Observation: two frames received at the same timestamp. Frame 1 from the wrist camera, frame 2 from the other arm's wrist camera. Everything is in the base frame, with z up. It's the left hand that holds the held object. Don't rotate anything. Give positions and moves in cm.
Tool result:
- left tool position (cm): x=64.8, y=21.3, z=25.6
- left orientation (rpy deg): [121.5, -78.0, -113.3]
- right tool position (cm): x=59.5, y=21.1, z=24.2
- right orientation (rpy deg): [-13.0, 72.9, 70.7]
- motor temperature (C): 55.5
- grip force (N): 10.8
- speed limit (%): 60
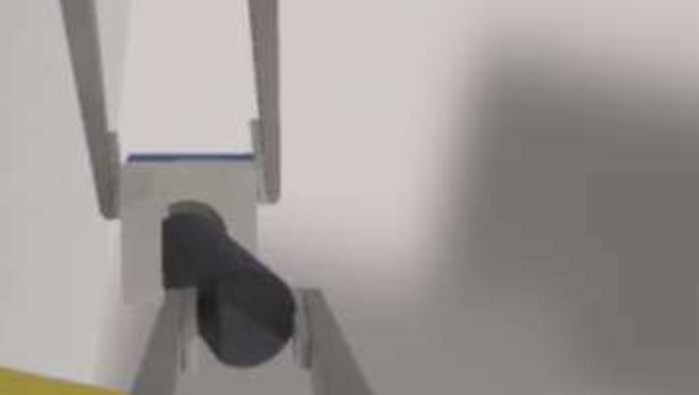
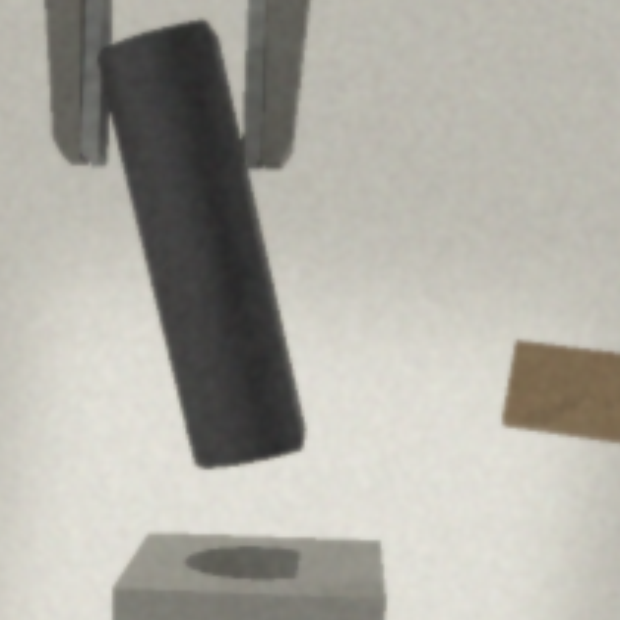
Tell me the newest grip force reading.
10.8 N
